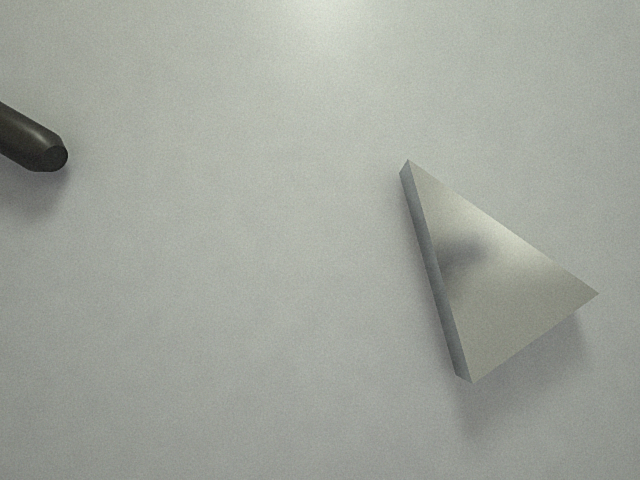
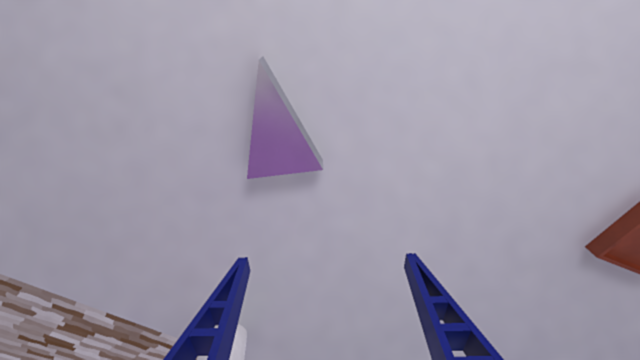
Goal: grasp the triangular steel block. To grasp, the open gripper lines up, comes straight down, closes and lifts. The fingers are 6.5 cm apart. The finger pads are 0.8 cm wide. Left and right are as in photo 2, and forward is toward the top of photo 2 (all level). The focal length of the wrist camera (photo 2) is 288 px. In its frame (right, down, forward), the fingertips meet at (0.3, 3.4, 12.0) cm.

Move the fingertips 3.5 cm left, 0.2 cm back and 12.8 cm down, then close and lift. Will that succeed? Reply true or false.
false

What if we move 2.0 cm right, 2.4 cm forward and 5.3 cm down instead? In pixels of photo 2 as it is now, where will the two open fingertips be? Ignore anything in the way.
(300, 155) and (423, 152)

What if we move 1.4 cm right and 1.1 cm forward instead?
(280, 244) and (444, 239)

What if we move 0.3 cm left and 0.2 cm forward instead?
(240, 261) and (397, 257)

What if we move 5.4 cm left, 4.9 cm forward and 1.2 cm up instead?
(37, 176) and (256, 170)
